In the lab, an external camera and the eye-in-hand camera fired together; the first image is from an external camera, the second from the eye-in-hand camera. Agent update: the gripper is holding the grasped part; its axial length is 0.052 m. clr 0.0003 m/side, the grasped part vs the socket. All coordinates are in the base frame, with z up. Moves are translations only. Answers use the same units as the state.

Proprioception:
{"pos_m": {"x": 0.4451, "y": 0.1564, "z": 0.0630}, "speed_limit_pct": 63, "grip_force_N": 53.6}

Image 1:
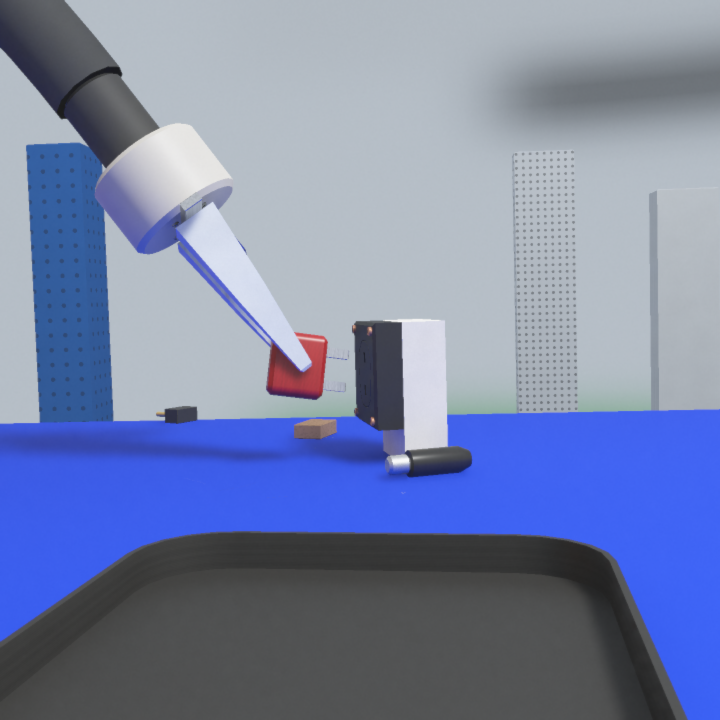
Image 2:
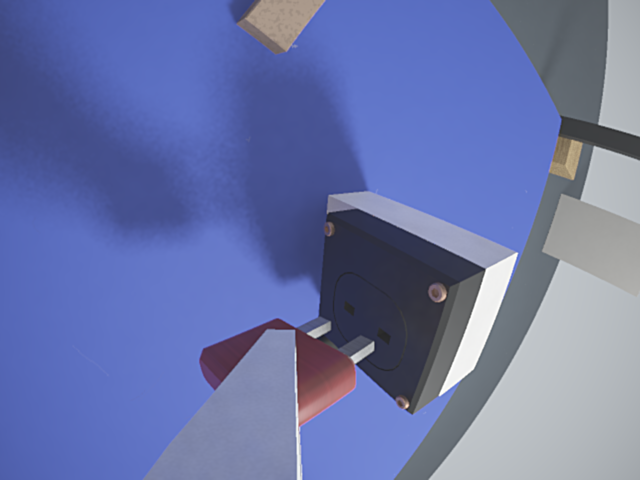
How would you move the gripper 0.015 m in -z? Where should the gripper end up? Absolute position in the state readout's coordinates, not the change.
{"x": 0.4451, "y": 0.1564, "z": 0.0480}
